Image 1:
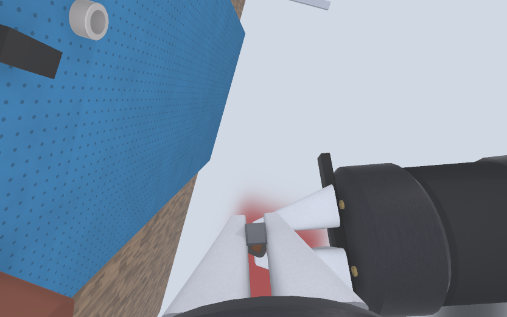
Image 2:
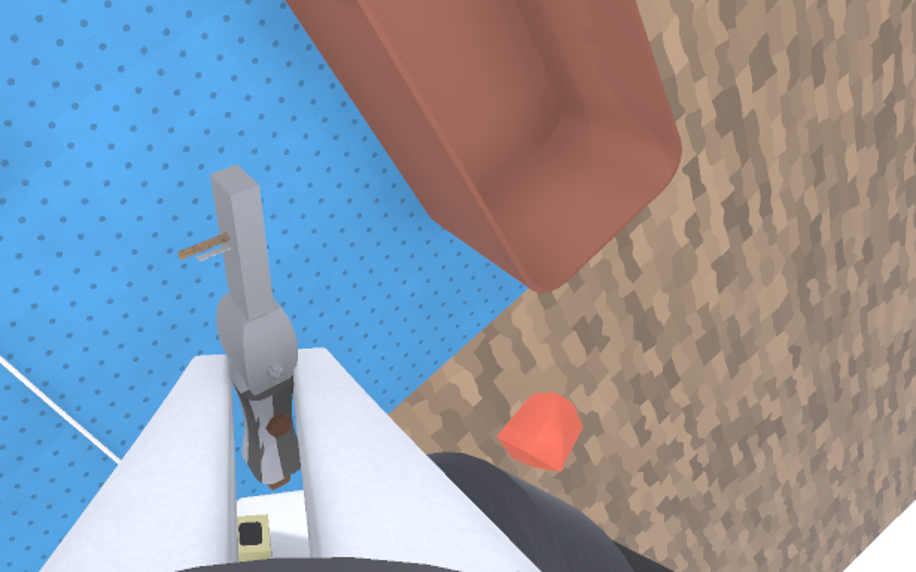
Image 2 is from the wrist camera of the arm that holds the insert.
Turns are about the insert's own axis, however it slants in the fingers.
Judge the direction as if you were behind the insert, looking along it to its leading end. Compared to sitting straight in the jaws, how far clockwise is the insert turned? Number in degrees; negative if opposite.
-25.3
